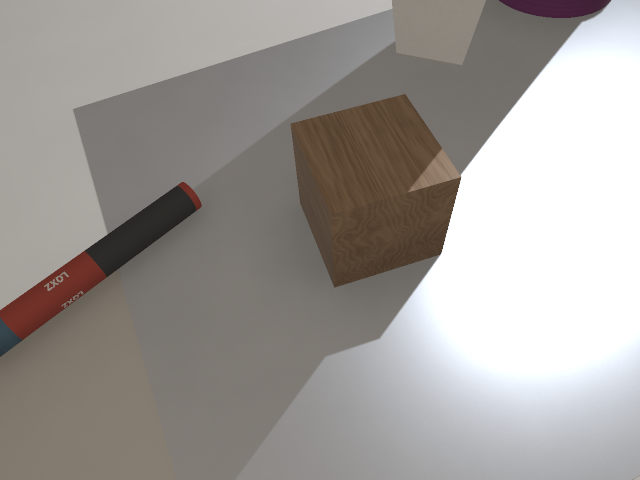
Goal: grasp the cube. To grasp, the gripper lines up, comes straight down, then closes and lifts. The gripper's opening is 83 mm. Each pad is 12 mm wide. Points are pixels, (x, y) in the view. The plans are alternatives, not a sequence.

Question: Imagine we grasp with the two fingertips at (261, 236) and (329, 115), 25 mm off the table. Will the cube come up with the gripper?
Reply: No.

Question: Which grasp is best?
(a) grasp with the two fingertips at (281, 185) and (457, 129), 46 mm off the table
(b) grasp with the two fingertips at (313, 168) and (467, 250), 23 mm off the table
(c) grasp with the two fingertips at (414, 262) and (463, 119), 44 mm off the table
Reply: (a)

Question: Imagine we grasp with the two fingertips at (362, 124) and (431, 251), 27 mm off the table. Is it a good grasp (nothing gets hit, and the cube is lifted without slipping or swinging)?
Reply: Yes

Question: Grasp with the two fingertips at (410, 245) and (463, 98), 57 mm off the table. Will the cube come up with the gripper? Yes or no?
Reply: No

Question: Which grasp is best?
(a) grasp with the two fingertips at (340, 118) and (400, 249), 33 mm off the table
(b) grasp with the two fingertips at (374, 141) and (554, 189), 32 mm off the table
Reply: (a)

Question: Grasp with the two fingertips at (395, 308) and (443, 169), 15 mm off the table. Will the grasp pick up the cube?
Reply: No.

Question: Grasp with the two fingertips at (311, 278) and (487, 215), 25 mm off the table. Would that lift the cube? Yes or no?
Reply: Yes

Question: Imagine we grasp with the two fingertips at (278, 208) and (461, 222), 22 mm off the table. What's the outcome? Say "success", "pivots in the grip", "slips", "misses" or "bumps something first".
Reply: success

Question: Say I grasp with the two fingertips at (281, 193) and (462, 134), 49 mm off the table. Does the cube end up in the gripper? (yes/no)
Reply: yes
